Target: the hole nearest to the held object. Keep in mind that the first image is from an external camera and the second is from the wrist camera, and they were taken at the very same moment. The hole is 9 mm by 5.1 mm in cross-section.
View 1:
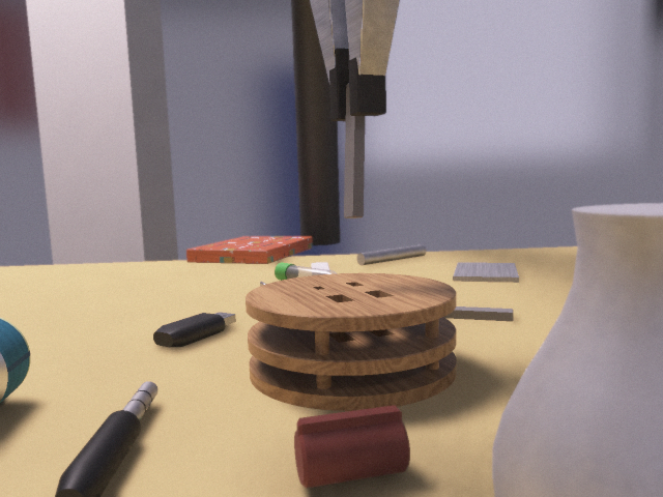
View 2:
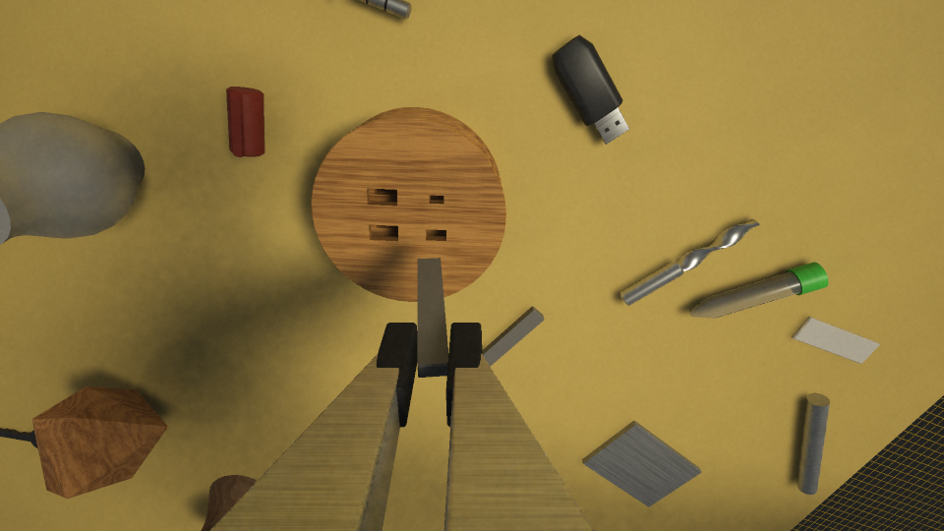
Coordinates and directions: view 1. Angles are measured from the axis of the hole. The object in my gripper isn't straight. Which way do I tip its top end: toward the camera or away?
Toward the camera.

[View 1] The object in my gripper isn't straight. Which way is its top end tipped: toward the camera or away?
Away from the camera.

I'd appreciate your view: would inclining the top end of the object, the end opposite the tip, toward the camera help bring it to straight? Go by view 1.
Yes

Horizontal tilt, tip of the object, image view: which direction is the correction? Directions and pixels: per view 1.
Right

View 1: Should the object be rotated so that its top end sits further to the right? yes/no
no

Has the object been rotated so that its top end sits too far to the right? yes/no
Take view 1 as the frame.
yes
